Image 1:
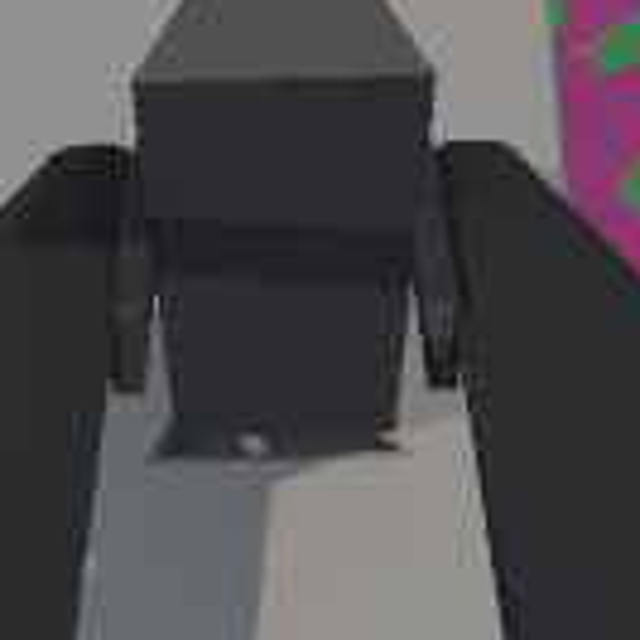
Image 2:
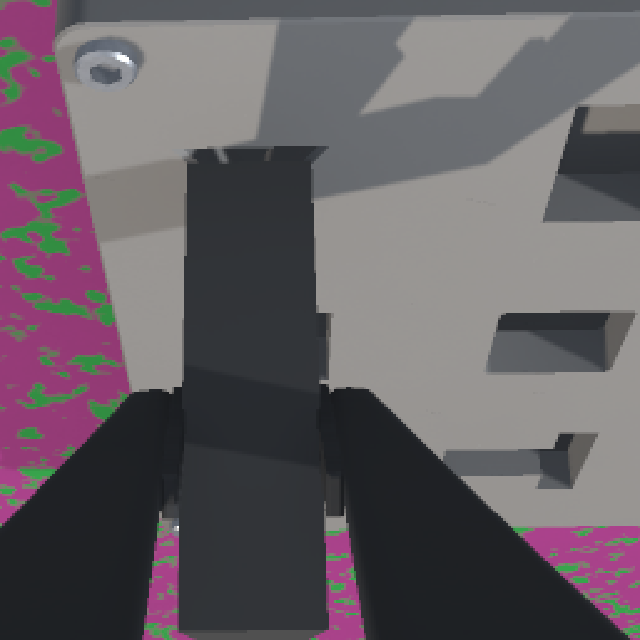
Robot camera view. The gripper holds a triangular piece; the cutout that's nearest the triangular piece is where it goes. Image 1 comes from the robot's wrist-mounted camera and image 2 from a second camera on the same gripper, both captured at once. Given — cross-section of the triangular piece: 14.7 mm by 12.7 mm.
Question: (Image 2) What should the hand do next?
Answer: It's lined up and straight, so slide it straight in.
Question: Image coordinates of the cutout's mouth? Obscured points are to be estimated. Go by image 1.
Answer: [280, 382]
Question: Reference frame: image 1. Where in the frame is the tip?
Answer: [283, 374]
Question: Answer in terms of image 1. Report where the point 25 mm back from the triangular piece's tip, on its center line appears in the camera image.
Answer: [282, 236]
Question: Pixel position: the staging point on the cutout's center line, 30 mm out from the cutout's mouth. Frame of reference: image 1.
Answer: [279, 213]
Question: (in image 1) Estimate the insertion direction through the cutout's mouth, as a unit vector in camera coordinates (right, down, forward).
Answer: [0.00, 0.47, 0.88]
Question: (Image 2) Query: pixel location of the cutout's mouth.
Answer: [251, 173]
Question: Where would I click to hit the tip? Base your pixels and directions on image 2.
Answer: [249, 182]
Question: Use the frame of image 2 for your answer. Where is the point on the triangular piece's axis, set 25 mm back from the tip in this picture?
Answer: [251, 366]
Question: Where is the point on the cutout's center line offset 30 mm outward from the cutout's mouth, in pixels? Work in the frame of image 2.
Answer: [253, 397]
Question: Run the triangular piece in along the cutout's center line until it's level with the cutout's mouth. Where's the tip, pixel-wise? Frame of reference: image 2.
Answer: [249, 174]
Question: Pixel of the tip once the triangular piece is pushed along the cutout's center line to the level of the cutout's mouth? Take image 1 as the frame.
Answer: [283, 379]
